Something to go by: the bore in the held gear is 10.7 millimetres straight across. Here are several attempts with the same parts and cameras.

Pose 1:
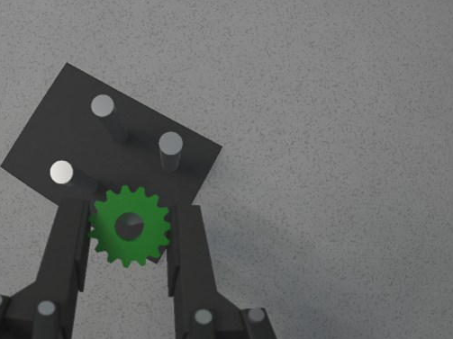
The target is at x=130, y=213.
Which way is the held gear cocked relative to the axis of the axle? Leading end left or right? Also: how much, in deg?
Left, 5.1 degrees
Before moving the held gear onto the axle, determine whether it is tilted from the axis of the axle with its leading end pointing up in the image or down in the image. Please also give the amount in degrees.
Up, 1.0 degrees
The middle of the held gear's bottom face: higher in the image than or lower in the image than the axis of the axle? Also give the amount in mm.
Lower, 4.8 mm

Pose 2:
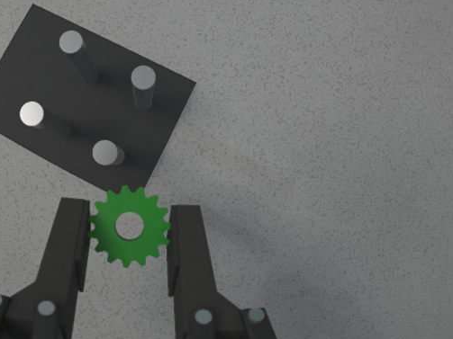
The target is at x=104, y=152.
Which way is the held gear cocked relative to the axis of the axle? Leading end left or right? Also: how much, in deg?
Left, 1.7 degrees
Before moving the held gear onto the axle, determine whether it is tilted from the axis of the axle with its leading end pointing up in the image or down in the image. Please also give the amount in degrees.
Down, 6.6 degrees
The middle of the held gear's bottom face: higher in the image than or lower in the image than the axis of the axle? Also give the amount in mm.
Lower, 28.4 mm

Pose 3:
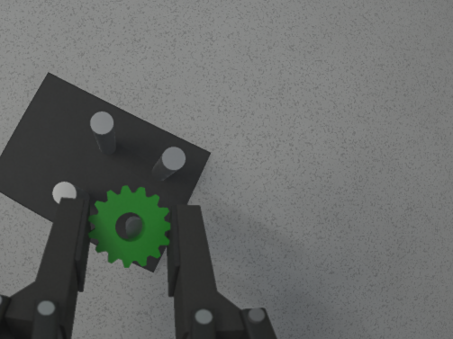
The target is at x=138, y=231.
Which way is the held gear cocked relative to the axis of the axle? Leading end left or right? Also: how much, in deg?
Left, 2.2 degrees
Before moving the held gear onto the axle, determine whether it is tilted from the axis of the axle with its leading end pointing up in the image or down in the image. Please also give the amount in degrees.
Up, 0.4 degrees
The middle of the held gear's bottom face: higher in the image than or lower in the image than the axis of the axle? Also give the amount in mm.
Higher, 2.8 mm
